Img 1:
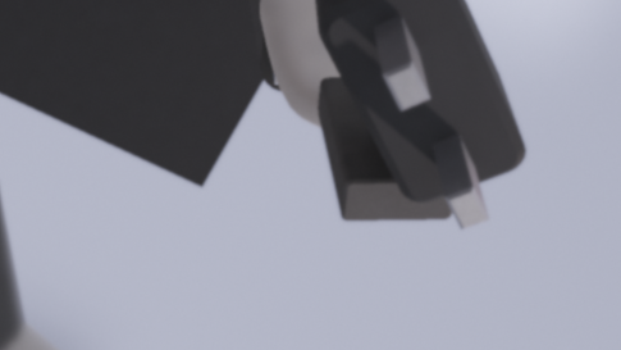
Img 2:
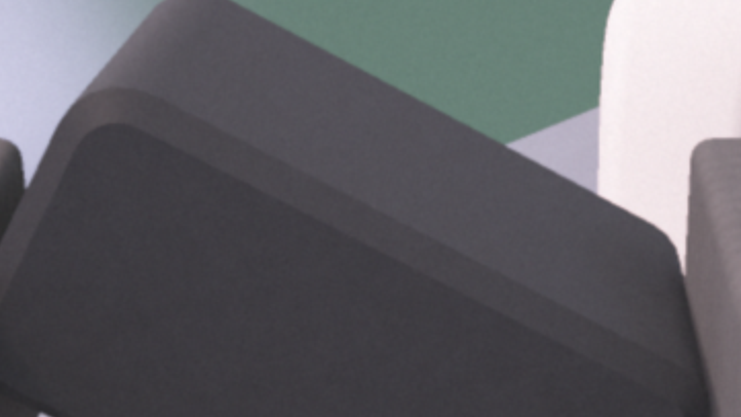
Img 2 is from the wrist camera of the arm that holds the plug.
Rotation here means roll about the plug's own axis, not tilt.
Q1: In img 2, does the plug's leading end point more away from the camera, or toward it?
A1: away
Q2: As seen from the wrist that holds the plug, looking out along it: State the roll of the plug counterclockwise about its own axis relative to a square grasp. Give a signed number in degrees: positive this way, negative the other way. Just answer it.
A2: -28
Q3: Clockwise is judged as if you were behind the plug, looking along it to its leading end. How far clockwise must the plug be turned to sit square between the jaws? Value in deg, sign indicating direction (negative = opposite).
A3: -28
